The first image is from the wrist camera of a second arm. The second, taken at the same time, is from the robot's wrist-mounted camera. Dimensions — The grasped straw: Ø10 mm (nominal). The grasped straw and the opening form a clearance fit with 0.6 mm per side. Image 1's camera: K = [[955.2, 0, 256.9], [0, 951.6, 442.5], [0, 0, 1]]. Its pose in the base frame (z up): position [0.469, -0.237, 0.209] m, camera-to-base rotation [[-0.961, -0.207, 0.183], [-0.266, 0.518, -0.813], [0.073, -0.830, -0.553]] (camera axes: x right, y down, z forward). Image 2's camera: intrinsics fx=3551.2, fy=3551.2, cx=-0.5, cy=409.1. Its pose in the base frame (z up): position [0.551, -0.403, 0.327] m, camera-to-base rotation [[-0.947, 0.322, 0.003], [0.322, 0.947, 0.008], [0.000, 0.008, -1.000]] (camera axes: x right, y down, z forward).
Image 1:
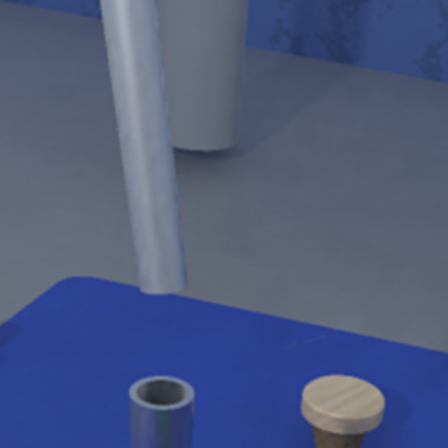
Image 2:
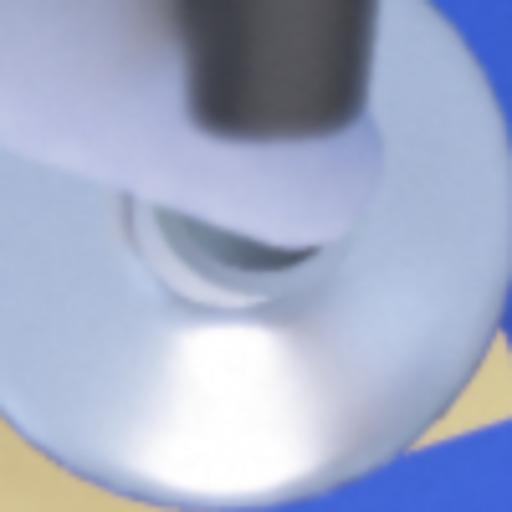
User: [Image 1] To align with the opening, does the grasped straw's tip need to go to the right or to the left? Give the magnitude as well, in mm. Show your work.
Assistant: Tip at (164, 286), opening at (161, 392)
Gap along the axis ≈ 25.7 mm
Pushed straight in, it lands at (162, 392)
Its miss has a component of 0.1 px to the right
Scale that way ≈ 4.53 px/mm
Offset = 0.1 / 4.53 = 0.0 mm
=> 0.0 mm
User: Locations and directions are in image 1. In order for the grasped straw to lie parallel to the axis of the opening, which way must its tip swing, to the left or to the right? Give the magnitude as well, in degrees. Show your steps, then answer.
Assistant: Tip at (164, 286)
50 mm back along its center line: (131, 24)
If it were straight, that would be at (169, 28)
The difference has a component of 38.9 px to the left
At about 5.59 px/mm, that's 38.9 / 5.59 = 7.0 mm
Its rear end leans asin(7.0 / 50) = 8° that way, so its tip points to the right
=> 8° left
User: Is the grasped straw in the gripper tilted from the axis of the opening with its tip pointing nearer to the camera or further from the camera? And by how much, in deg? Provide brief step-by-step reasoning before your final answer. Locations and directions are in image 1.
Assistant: If it were straight, the grasped straw would be seen about 65° from end-on
It's seen about 72° from end-on
Its rear end leans 72 - 65 = 7° further from the camera, so its tip points nearer to the camera
=> 7° nearer
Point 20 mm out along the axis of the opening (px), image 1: (163, 311)
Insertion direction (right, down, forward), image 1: [-0.07, 0.83, 0.55]
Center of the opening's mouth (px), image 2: (261, 184)
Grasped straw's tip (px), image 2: (296, 159)
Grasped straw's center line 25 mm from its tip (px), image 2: (248, 129)
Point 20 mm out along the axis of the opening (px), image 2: (287, 165)
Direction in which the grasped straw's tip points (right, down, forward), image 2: [0.18, -0.01, 0.98]
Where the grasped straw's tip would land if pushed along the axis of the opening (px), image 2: (262, 184)
